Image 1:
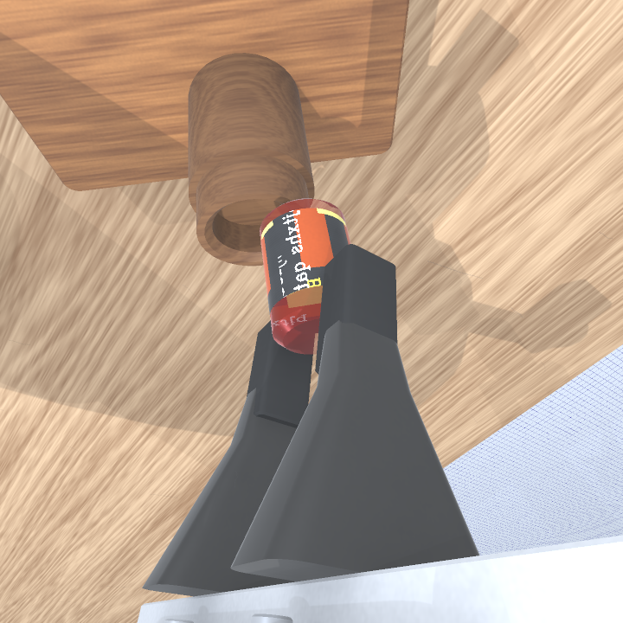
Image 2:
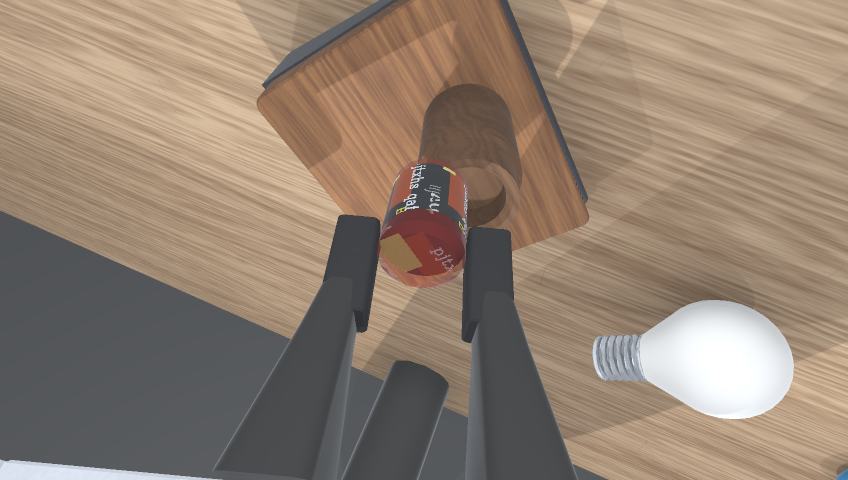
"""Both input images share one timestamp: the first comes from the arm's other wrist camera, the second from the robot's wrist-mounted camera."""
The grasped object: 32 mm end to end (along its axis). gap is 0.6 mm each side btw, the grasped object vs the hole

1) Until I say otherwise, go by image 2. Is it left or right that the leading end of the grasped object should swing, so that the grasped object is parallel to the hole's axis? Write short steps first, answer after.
Leading end at (430, 187)
30 mm back along its center line: (420, 256)
If it were straight, that would be at (424, 258)
The difference has a component of 3.7 px left
At about 4.22 px/mm, that's 3.7 / 4.22 = 0.9 mm
Its rear end leans asin(0.9 / 30) = 2° that way, so its leading end points right
=> left
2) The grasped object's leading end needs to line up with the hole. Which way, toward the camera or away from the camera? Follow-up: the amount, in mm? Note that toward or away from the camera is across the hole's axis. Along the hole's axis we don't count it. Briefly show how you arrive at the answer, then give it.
Image 2: leading end at (430, 187), hole at (469, 202)
Image 1: leading end at (301, 222), hole at (255, 233)
Let g be the gap along the axis, d the offset away from image 2's camera, and s the offset to the right in image 2
s ≈ -11.5 mm
In image 2 it looks -4.7 mm out along the axis: 0.58 g + 0.81 d + 0.06 s = -4.7
In image 1 it looks -1.9 mm out along the axis: 0.79 g - 0.24 d + 0.56 s = -1.9
Solving: g = 3.5 mm, d = -7.4 mm
=> away, 7.4 mm
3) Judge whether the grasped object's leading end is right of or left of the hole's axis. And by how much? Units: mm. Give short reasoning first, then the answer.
Leading end at (430, 187), hole at (469, 202)
Gap along the axis ≈ 3.6 mm
Pushed straight in, it lands at (431, 180)
Its miss has a component of 38.7 px left
Scale that way ≈ 3.36 px/mm
Offset = 38.7 / 3.36 = 11.5 mm
=> left, 11.5 mm
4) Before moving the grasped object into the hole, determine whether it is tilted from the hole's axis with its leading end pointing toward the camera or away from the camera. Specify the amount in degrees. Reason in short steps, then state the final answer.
Leading end at (430, 187)
30 mm back along its center line: (420, 256)
If it were straight, that would be at (424, 258)
The difference has a component of 1.7 px toward the camera
At about 3.12 px/mm, that's 1.7 / 3.12 = 0.5 mm
Its rear end leans asin(0.5 / 30) = 1° that way, so its leading end points away from the camera
=> away, 1°
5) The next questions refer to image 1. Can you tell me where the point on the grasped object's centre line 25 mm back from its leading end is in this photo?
(317, 309)
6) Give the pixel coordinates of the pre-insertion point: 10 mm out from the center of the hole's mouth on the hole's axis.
(258, 264)
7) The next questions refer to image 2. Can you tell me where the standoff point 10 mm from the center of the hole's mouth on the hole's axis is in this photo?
(470, 222)
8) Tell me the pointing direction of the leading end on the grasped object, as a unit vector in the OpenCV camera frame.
[0.09, -0.63, 0.77]
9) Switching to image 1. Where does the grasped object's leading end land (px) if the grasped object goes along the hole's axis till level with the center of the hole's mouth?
(300, 211)
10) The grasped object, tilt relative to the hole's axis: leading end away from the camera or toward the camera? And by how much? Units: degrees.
away, 1°
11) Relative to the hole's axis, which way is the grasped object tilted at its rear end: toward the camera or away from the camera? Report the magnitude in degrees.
toward, 1°
